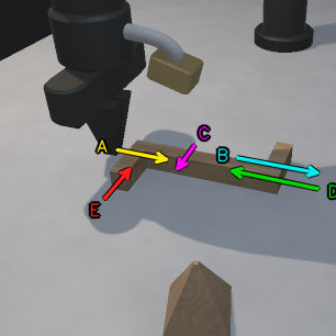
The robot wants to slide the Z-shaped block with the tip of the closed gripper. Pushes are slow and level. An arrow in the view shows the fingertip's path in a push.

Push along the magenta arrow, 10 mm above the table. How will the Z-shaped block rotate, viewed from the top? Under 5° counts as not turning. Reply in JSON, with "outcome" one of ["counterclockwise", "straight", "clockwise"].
{"outcome": "counterclockwise"}
